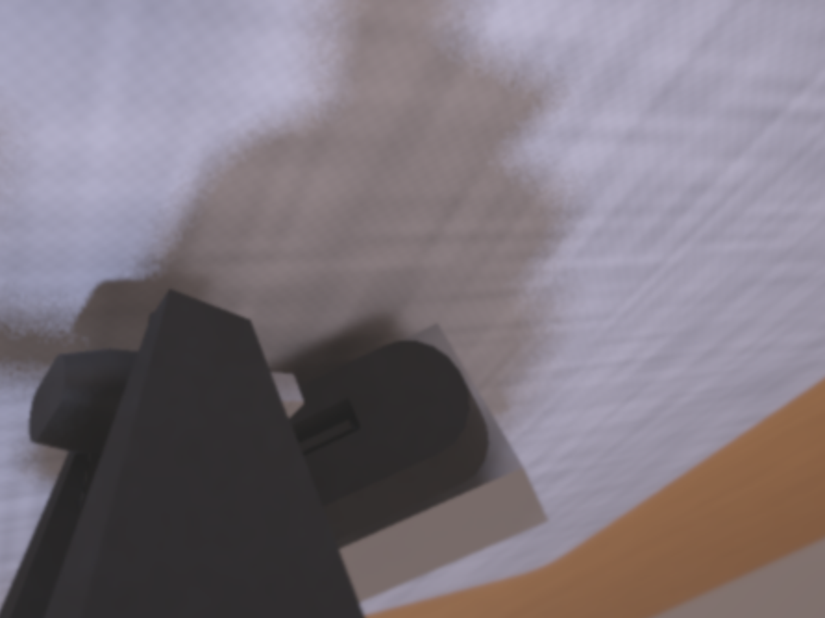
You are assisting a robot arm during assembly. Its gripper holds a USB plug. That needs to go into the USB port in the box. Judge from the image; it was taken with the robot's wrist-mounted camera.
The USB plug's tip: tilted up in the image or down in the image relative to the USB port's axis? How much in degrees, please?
Up, 7°
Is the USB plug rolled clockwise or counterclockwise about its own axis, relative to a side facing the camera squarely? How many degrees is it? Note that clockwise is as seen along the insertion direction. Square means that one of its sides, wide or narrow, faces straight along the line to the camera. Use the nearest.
Counterclockwise, 32°
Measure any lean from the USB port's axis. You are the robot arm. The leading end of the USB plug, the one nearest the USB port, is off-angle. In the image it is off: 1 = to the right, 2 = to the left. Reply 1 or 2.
1
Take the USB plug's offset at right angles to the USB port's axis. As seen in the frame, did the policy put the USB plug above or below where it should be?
Below
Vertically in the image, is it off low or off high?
Low
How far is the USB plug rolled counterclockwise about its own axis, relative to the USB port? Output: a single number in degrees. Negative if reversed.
1
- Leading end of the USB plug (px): (277, 411)
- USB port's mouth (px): (320, 429)
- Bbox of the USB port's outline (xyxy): [280, 397, 361, 462]
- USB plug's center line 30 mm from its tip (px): (83, 400)
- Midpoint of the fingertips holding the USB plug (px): (163, 363)
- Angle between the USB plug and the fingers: 74°
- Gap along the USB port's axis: 14.2 mm
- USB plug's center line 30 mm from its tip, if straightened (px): (180, 330)
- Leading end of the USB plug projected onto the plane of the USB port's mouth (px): (311, 438)
